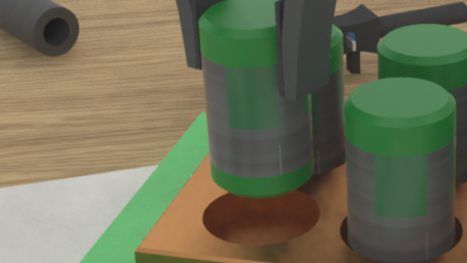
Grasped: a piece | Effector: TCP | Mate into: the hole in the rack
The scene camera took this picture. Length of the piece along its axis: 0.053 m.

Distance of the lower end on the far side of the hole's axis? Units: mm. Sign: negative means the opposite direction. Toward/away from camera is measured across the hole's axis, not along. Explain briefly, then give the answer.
Lower end at [262, 176], hole at [261, 214]
Gap along the axis ≈ 10.7 mm
Pushed straight in, it lands at [264, 206]
Its miss has a component of 7.3 px away from the camera
Scale that way ≈ 1.63 px/mm
Offset = 7.3 / 1.63 = 4.5 mm
Answer: 4.5
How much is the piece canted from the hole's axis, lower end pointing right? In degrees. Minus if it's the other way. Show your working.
Lower end at [262, 176]
50 mm back along its center line: [253, 22]
If it were straight, that would be at [253, 22]
The difference has a component of 0.0 px left
At about 3.47 px/mm, that's 0.0 / 3.47 = 0.0 mm
Its rear end leans asin(0.0 / 50) = 0° that way
Answer: 0
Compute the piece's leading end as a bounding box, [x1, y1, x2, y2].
[218, 155, 307, 198]
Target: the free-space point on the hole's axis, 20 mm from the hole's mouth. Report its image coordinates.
[257, 155]
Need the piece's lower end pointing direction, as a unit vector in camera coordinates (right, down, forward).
[0.05, 0.91, 0.41]
